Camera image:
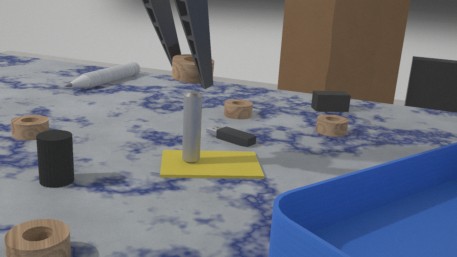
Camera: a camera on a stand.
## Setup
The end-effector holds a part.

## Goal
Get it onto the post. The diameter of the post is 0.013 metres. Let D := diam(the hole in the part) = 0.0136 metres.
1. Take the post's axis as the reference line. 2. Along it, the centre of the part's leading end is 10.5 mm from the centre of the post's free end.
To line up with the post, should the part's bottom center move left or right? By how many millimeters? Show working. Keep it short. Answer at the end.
Bottom at [192, 77], post at [193, 92]
Gap along the axis ≈ 10.5 mm
Pushed straight on, it lands at [191, 92]
Its miss has a component of 1.4 px left
Scale that way ≈ 1.44 px/mm
Offset = 1.4 / 1.44 = 1.0 mm
=> Right, 1.0 mm

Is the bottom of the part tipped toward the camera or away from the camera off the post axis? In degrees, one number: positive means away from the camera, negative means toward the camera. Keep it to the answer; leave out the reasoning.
4

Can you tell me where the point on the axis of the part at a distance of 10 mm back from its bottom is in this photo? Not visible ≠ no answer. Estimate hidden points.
[193, 63]

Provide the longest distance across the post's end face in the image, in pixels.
13 px

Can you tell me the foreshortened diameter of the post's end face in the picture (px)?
3 px

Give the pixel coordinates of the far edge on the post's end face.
[193, 90]

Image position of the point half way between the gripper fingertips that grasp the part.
[193, 79]

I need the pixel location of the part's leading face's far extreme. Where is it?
[192, 72]

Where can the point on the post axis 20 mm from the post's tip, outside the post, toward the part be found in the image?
[194, 63]

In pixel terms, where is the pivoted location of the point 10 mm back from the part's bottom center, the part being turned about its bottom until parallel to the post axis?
[192, 63]

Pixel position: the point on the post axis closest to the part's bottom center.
[193, 77]
